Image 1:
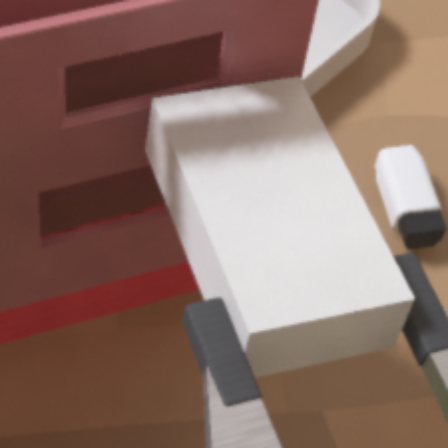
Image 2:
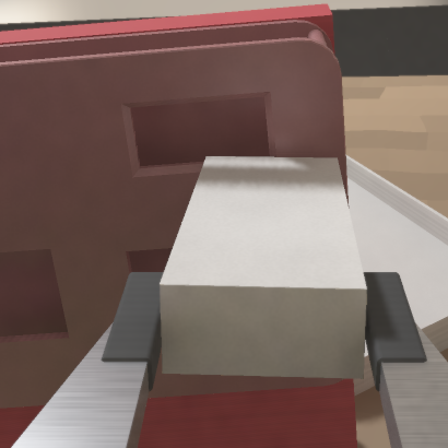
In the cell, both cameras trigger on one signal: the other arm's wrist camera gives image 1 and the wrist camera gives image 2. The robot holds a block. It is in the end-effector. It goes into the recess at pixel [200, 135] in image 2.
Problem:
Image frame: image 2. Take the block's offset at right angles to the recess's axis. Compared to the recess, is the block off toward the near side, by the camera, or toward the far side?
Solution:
Toward the far side, 13 mm.
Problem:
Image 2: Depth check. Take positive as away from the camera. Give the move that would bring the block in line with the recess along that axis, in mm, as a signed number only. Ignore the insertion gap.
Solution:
-13
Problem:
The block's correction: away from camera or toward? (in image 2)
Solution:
Toward the camera.
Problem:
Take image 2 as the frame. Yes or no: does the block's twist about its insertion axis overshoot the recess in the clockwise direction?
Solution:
Yes
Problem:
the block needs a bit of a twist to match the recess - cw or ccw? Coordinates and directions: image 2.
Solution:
ccw
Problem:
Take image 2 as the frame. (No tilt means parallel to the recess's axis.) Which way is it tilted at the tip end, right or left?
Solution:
right
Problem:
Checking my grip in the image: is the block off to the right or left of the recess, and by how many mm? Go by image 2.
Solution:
Right, 23 mm
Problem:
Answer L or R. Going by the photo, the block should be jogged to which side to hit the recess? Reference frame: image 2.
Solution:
L
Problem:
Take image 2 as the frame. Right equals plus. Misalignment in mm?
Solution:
23 mm
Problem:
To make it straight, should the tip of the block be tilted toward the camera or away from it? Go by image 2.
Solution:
The tip should be tilted 6° toward the camera.
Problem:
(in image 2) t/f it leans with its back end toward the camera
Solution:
true
